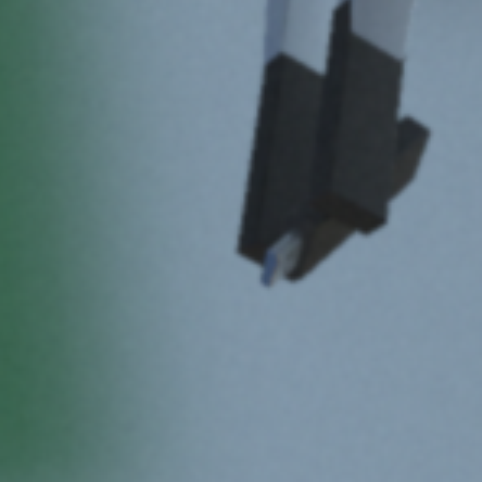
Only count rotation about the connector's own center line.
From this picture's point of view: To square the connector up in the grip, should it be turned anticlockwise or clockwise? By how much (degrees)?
28° clockwise
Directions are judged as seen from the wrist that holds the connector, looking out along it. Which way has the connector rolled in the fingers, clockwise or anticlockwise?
clockwise
